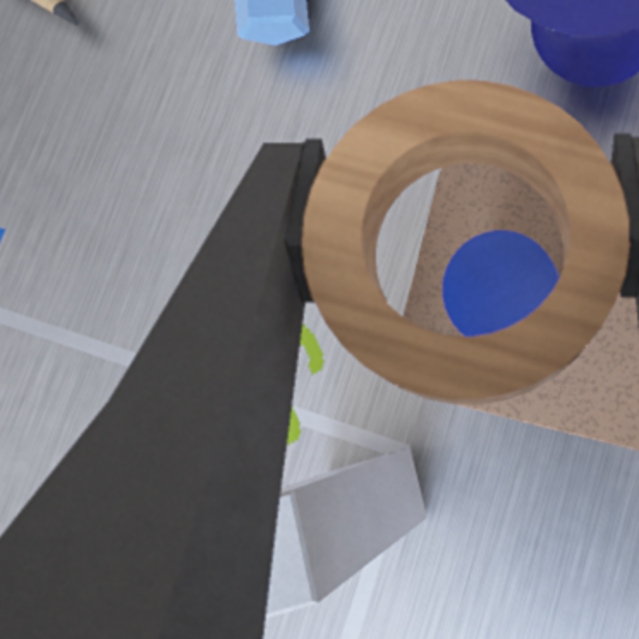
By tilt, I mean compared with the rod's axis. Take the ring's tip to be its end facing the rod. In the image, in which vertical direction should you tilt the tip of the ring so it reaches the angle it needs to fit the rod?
Up

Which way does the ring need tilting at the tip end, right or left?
Right

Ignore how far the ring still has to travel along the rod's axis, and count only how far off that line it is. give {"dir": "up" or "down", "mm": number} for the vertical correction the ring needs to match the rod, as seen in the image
{"dir": "down", "mm": 0.6}

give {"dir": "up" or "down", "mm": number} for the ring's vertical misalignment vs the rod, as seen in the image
{"dir": "up", "mm": 0.6}

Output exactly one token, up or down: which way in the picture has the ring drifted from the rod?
up

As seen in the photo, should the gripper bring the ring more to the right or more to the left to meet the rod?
It should bring it more to the left.

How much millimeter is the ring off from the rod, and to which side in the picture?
1.3 mm to the right

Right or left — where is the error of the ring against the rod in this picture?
Right
